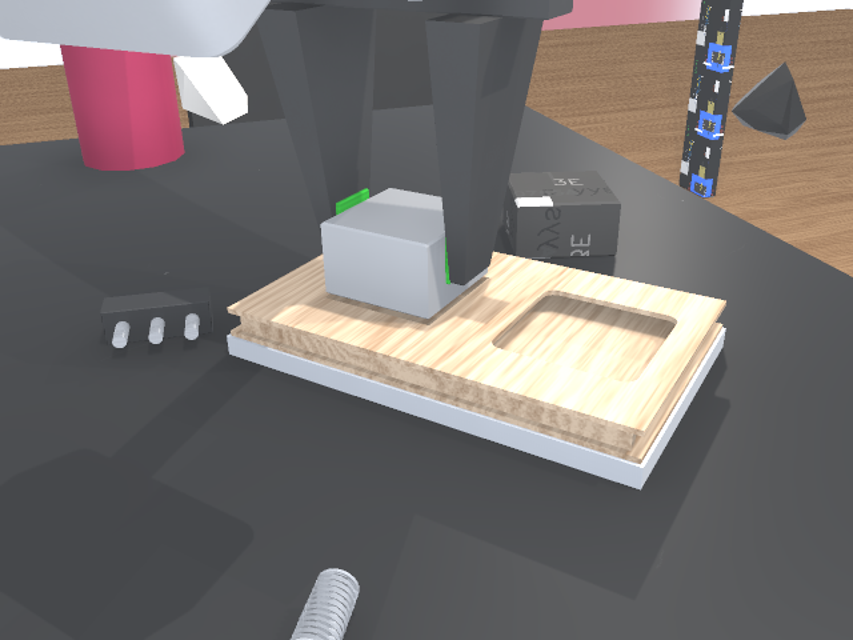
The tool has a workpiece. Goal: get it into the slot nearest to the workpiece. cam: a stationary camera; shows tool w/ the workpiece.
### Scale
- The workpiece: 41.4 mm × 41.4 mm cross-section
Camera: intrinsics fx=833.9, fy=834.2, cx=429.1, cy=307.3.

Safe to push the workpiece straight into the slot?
Yes. It's lined up and straight, so slide it straight in.
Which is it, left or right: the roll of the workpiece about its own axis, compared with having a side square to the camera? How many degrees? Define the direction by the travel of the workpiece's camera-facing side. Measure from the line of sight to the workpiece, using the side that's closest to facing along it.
left, 33.0 degrees
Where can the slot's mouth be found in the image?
(408, 287)
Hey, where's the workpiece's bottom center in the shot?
(408, 283)
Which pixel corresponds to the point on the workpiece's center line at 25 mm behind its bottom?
(406, 217)
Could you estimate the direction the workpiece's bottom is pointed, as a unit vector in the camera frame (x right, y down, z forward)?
[0.02, 0.89, 0.45]
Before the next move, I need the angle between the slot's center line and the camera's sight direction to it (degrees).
64.6 degrees
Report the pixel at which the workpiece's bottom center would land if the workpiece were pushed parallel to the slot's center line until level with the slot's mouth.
(408, 287)
